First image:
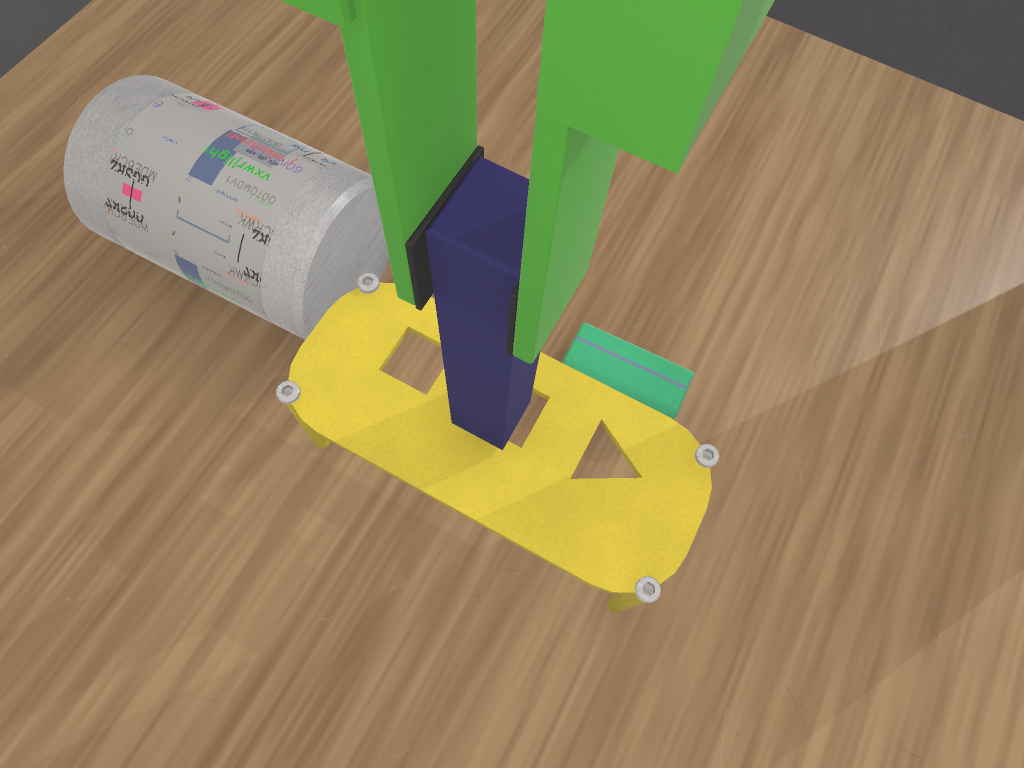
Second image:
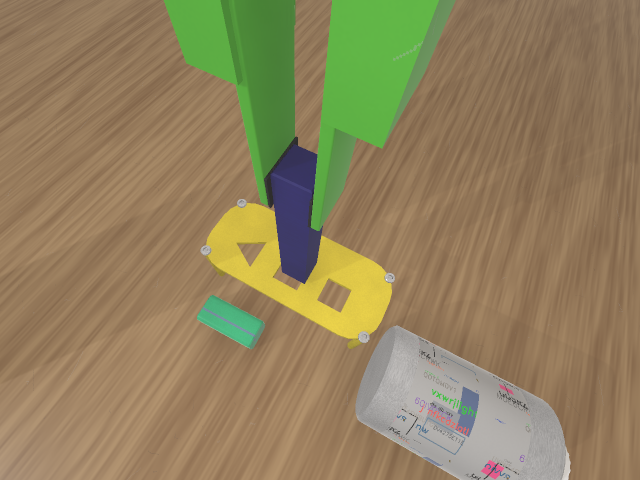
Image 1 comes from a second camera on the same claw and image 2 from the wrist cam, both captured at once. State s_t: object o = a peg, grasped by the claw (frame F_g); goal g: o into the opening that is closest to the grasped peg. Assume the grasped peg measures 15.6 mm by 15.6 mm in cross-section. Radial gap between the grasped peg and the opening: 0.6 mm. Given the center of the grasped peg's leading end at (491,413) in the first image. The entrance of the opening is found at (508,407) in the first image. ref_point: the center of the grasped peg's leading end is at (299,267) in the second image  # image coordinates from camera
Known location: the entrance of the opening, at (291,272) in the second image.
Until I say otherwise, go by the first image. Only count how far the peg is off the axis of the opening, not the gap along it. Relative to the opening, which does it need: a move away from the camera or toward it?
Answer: away

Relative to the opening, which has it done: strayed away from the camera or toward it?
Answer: toward

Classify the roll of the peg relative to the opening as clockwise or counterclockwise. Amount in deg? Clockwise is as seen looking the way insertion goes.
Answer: 0°

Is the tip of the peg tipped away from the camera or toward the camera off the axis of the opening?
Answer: Away

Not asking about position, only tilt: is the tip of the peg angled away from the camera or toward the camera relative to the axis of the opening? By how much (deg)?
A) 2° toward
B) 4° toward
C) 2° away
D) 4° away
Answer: C
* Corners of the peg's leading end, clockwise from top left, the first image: (481,379), (527,403), (501,448), (454,422)
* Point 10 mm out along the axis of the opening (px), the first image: (510,394)
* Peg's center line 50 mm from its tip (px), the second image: (300,227)
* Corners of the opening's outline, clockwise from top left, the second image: (286,254), (310,267), (296,290), (272,277)
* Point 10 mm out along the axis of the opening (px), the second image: (291,266)
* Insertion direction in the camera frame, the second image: [-0.04, 0.43, 0.90]
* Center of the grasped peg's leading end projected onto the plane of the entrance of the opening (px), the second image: (299,268)
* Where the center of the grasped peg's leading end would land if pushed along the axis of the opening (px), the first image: (491,415)

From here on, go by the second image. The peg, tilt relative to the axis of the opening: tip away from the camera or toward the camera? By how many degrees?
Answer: Toward, 2°

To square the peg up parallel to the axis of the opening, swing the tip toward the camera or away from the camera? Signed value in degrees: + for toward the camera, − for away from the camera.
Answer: -2

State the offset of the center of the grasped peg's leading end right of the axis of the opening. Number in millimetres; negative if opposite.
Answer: 4.9

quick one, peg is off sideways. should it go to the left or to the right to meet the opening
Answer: to the left
